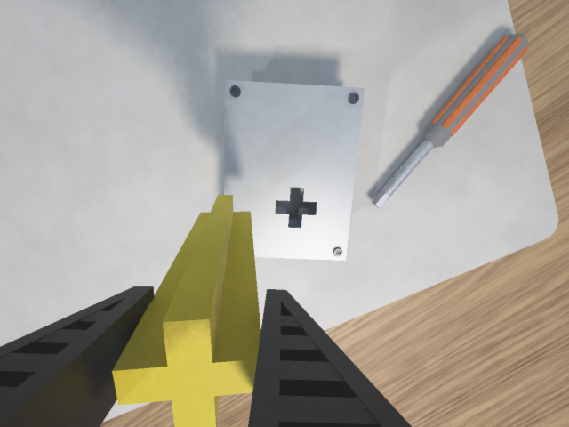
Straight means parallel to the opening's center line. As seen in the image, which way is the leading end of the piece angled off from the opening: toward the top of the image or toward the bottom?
top
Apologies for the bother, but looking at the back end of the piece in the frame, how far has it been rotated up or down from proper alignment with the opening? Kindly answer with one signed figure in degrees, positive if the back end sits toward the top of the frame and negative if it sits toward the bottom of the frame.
-3°
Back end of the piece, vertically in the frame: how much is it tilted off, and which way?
3°, down
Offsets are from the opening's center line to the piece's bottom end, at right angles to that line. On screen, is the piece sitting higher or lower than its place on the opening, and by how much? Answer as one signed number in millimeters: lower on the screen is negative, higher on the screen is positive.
+1.8 mm
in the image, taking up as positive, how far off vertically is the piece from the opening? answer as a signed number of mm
+1.8 mm
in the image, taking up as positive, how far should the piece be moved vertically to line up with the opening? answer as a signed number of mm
-1.8 mm
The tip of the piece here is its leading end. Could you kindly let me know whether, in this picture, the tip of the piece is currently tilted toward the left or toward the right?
The tip is tilted toward the left.
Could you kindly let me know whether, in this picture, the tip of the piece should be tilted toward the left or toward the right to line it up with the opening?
The tip should be tilted toward the right.
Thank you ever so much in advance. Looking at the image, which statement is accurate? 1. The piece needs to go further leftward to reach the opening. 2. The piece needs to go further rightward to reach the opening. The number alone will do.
2
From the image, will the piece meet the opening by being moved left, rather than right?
No
